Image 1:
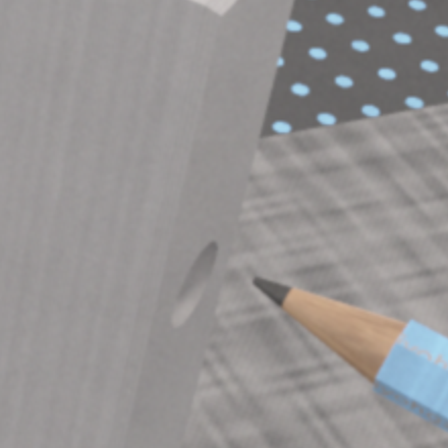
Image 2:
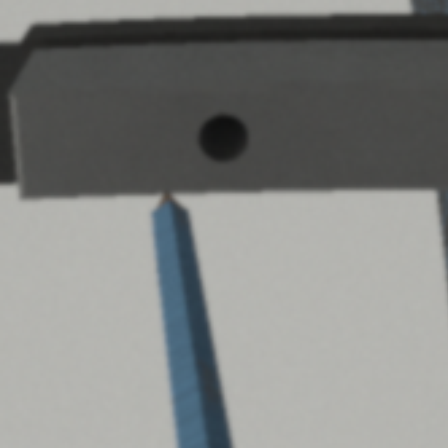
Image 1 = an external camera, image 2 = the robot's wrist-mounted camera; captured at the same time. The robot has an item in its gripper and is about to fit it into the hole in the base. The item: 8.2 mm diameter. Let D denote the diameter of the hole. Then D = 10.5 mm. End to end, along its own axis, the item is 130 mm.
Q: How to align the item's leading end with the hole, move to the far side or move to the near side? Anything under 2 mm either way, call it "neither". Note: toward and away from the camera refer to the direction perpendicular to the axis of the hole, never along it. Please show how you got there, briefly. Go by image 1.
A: Image 1: leading end at (254, 279), hole at (194, 284)
Image 2: leading end at (166, 193), hole at (223, 138)
Let g be the gap along the axis, d the offset away from image 1's camera, and s the offset downward in image 1
s ≈ -3.1 mm
In image 1 it looks 5.1 mm out along the axis: 0.97 g + 0.23 d = 5.1
In image 2 it looks 11.0 mm out along the axis: 0.3 g - 0.72 d + 0.62 s = 11.0
Solving: g = 8.7 mm, d = -14.3 mm
Answer: far side
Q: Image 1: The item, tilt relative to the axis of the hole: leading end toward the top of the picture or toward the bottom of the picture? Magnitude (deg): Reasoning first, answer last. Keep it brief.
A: Leading end at (254, 279)
10 mm back along its center line: (343, 328)
If it were straight, that would be at (346, 322)
The difference has a component of 7.2 px toward the bottom of the picture
At about 9.98 px/mm, that's 7.2 / 9.98 = 0.7 mm
Its rear end leans asin(0.7 / 10) = 4° that way, so its leading end points toward the top of the picture
Answer: up, 4°
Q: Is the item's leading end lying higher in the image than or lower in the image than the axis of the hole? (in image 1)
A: higher
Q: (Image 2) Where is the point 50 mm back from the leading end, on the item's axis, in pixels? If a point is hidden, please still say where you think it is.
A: (181, 295)
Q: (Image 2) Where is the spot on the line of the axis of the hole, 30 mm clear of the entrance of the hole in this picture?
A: (224, 186)
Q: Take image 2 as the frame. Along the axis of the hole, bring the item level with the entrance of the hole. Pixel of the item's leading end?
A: (168, 179)
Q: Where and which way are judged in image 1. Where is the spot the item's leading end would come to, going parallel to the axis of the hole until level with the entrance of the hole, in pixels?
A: (178, 245)
